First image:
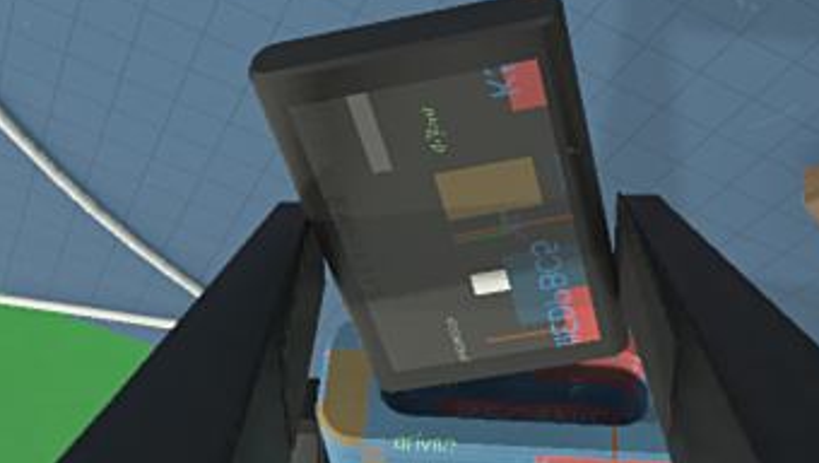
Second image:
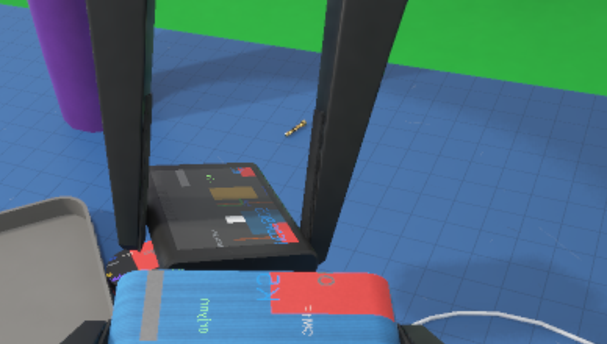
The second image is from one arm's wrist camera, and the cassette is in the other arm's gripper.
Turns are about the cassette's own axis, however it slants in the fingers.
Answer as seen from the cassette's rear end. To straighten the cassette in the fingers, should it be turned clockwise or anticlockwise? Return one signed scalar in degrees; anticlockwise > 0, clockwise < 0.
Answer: 2.1

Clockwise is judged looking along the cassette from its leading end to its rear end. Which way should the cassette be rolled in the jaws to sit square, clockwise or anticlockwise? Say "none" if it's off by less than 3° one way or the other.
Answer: none
